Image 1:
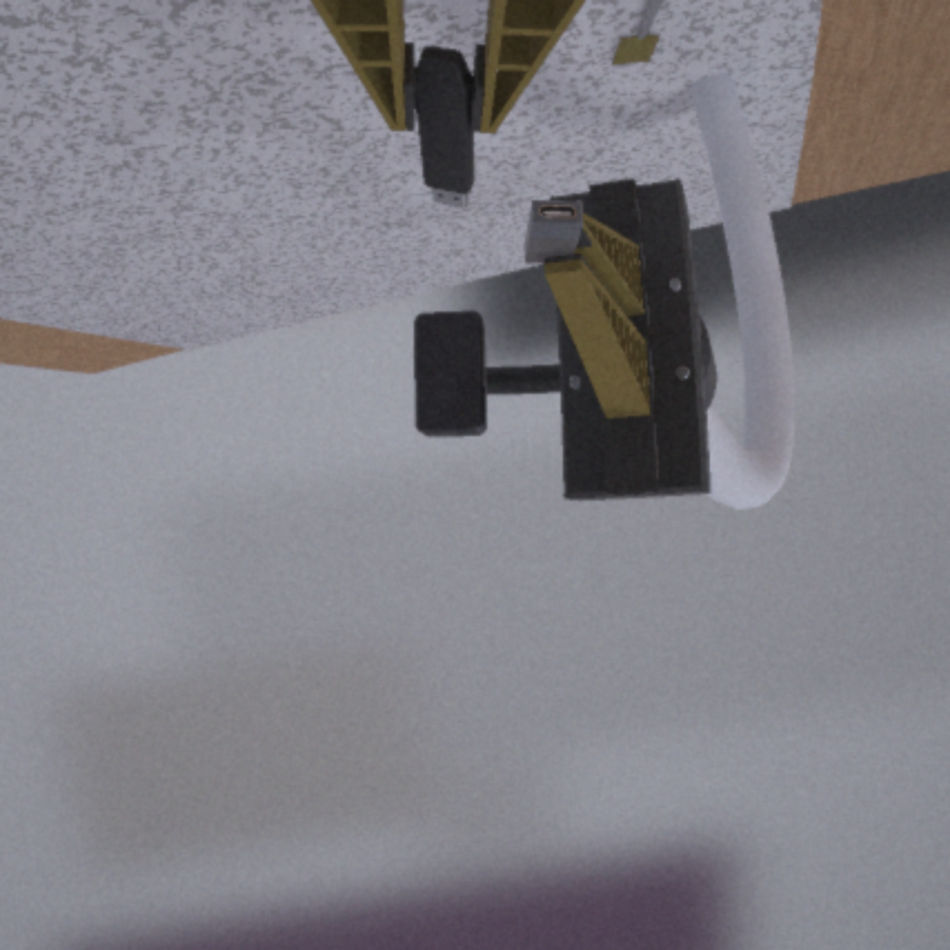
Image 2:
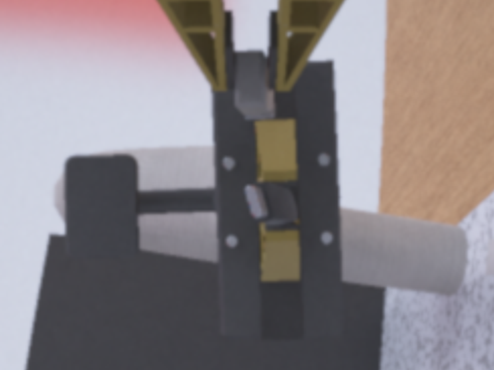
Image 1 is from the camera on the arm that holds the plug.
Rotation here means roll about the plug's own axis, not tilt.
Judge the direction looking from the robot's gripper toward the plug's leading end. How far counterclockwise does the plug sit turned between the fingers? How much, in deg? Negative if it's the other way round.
-15.0

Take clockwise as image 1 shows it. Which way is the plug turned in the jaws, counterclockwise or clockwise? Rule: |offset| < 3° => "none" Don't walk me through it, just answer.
clockwise

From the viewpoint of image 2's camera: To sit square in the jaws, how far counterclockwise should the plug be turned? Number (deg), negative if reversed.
-15.0
